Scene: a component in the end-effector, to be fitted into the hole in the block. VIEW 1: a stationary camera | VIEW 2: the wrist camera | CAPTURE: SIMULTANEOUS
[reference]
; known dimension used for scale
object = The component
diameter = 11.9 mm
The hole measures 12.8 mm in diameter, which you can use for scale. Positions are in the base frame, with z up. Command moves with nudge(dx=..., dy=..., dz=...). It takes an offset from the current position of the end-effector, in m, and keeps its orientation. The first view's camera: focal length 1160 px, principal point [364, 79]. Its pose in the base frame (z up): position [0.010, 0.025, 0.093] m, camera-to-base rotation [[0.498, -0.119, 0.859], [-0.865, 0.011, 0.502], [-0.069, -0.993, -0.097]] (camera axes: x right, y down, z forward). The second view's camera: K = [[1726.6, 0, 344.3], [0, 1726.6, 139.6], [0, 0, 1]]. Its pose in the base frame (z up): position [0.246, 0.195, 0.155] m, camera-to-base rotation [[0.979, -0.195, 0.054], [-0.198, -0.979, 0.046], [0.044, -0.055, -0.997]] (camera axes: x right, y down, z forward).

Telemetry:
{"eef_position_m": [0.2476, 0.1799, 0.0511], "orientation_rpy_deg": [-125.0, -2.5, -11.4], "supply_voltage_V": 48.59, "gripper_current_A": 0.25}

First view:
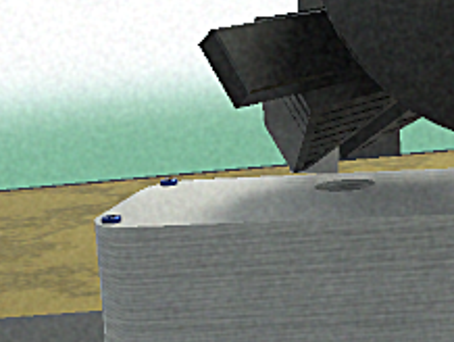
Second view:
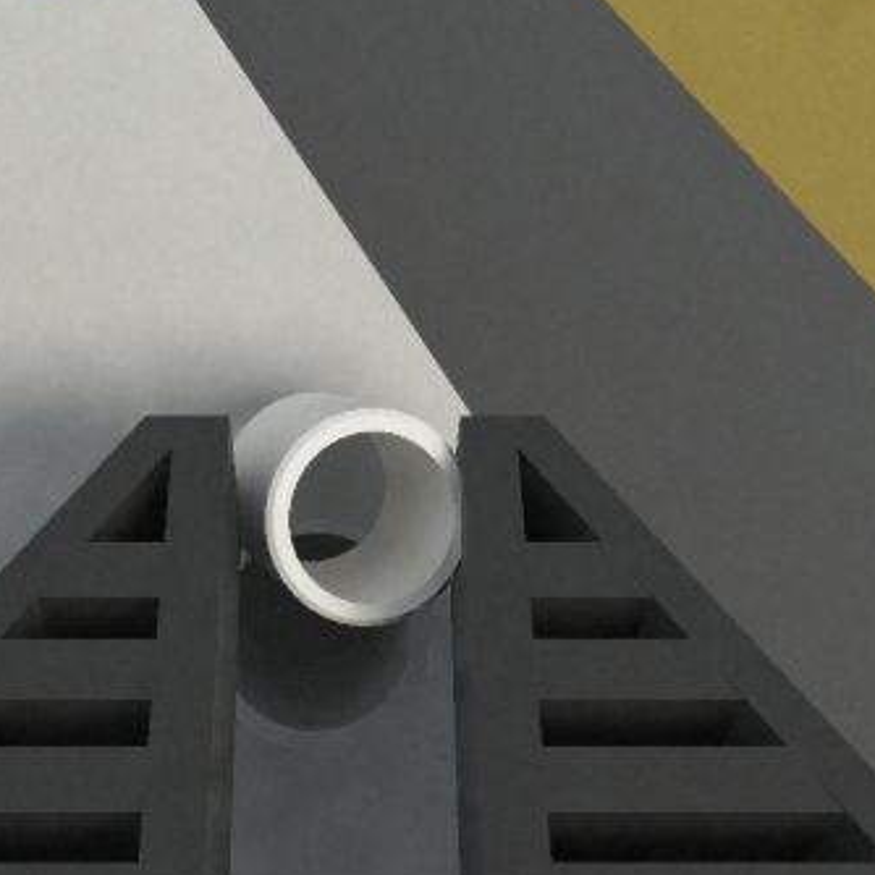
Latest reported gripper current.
0.25 A
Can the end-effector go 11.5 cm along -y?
nudge(dx=0.0000, dy=-0.1150, dz=0.0000)
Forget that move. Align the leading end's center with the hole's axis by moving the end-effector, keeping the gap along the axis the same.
nudge(dx=-0.0018, dy=-0.0098, dz=0.0000)
